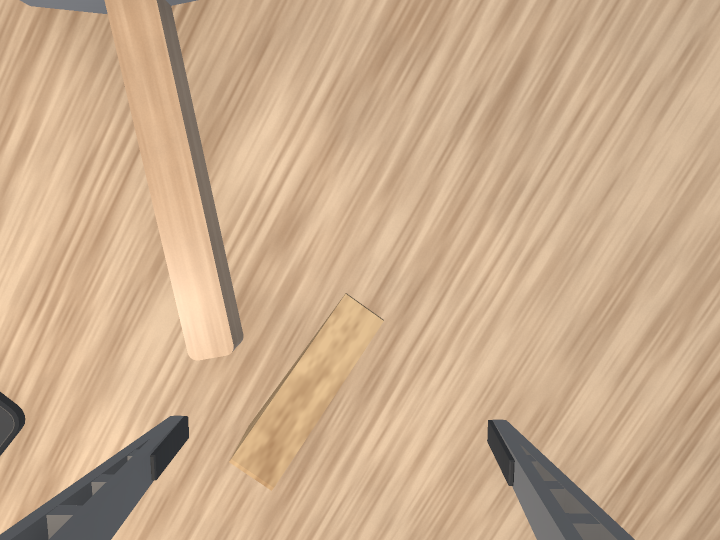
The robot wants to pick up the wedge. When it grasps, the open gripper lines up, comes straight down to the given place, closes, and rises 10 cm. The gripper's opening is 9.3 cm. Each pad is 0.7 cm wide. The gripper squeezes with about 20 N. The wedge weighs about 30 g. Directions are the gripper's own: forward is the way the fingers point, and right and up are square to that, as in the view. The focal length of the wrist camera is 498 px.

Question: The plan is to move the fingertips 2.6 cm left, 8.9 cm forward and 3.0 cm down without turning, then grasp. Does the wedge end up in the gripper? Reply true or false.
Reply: false

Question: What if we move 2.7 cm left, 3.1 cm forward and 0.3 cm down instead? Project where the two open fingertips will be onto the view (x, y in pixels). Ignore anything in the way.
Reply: (148, 395) and (395, 398)

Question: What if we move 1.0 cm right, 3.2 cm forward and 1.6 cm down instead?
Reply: (247, 429) and (492, 432)

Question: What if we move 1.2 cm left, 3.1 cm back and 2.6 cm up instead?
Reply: (88, 382) and (470, 386)

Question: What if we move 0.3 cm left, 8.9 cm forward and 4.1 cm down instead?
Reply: (251, 425) and (437, 427)

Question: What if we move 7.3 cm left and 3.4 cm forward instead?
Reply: (32, 384) and (273, 387)

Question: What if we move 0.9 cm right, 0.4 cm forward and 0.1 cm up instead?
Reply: (220, 416) and (511, 420)

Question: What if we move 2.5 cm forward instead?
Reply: (215, 395) and (472, 398)
